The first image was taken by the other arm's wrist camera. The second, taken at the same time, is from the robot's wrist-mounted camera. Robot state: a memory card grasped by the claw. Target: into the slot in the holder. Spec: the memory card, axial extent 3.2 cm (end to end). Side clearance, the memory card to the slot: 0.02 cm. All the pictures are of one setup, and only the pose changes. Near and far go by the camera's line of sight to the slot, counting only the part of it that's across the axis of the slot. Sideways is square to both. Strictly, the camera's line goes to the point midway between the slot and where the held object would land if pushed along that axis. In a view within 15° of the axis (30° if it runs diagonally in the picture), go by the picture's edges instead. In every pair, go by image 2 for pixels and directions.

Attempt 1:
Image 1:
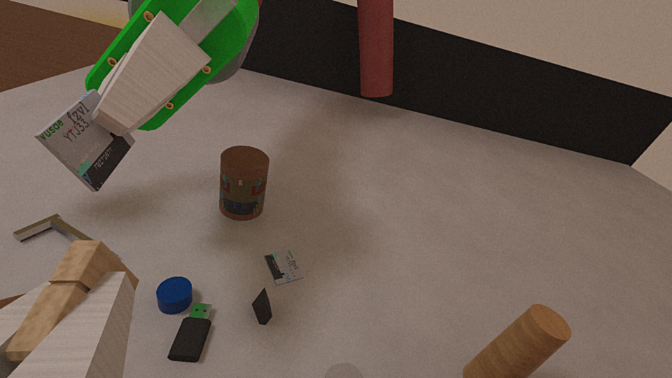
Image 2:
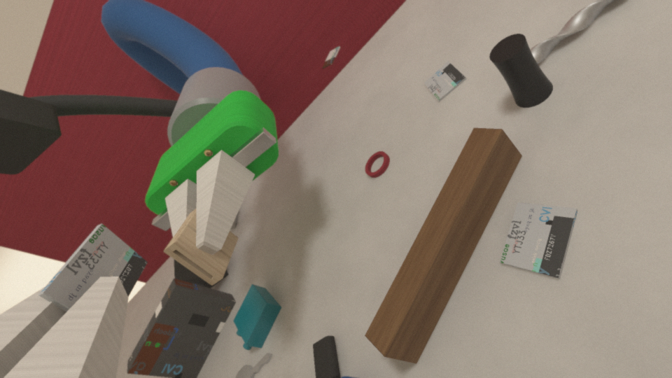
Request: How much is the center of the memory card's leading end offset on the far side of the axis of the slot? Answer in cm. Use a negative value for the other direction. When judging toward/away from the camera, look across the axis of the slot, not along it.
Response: -1.30
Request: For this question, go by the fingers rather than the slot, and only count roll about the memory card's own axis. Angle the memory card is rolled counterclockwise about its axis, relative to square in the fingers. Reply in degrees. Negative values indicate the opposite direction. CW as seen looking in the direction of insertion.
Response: 26
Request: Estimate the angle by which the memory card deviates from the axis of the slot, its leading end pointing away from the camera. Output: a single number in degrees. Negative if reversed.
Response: 0
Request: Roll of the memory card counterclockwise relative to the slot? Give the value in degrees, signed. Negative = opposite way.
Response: -14
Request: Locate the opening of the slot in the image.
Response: [194, 265]
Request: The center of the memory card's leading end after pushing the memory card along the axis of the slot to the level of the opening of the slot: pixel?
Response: [147, 219]

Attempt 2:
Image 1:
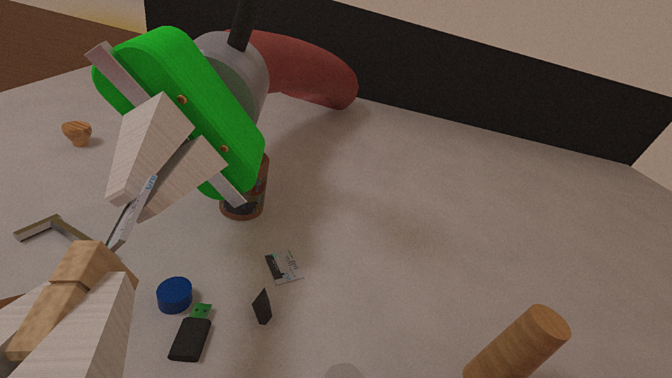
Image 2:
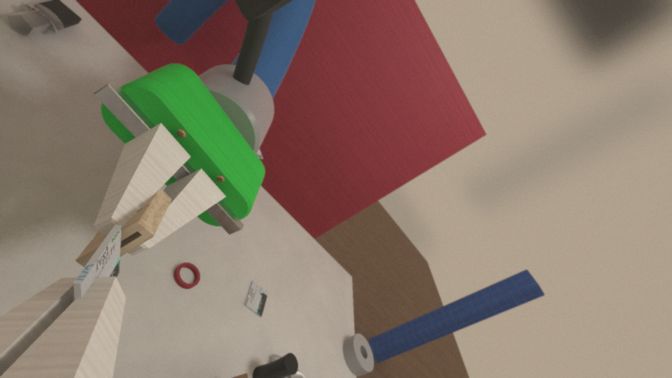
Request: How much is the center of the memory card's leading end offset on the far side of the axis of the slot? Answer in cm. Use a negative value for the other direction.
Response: -0.22
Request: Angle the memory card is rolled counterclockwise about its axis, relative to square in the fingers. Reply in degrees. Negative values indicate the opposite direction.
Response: -15
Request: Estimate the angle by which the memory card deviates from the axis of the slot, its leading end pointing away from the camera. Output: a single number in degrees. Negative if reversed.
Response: 0
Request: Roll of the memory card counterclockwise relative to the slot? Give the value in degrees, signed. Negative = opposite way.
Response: 44
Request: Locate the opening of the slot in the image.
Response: [115, 248]
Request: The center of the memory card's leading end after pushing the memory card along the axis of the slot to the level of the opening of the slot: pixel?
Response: [120, 245]
